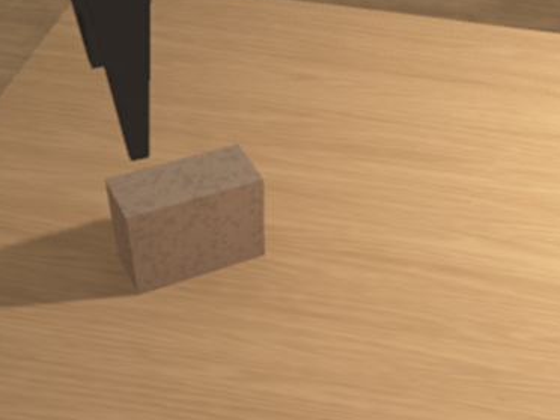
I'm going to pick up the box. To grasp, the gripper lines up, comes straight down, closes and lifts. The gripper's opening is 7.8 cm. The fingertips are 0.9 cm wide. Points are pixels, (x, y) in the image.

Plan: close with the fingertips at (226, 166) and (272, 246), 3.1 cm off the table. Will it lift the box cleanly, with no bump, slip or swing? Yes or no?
Yes
